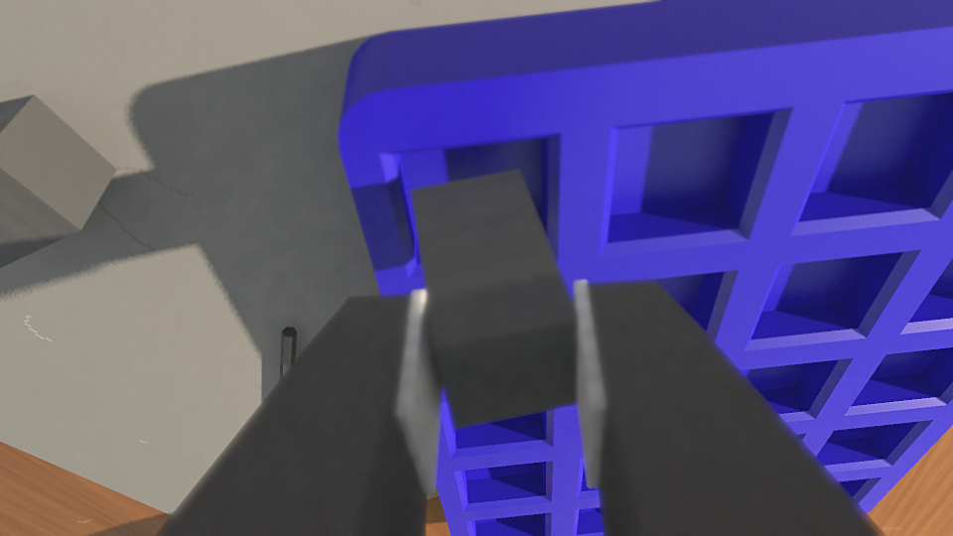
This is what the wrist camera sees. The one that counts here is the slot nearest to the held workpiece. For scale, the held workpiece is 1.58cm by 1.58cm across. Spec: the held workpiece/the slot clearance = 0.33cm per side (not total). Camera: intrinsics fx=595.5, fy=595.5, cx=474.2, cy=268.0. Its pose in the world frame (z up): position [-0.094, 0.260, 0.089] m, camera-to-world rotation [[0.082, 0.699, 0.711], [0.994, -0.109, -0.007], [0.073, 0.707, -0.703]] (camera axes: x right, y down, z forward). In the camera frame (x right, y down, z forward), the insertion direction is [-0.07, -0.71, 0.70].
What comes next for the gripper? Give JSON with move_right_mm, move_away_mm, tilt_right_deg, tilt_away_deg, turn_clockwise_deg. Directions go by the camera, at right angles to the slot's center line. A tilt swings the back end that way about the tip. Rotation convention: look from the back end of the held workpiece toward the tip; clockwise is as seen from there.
{"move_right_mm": 1.2, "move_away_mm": 0.5, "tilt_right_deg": -6, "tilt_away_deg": 2, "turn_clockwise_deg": 1}
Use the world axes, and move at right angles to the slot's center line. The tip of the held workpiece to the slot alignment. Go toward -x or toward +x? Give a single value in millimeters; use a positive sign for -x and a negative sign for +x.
-1
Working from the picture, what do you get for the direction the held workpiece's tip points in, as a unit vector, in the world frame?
[0.04, -0.10, -0.99]
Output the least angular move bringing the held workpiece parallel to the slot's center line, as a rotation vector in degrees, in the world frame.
[6, 2, 0]
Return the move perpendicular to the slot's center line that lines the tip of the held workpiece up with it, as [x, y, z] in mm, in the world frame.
[0.5, 1.2, 0.0]
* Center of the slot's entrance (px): [477, 212]
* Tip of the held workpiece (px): [471, 222]
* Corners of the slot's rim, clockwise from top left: [392, 160], [550, 143], [548, 256], [416, 270]
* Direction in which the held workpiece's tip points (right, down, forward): [-0.17, -0.66, 0.73]
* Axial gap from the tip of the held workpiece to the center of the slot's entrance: 3 mm
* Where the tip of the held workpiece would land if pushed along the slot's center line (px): [469, 210]
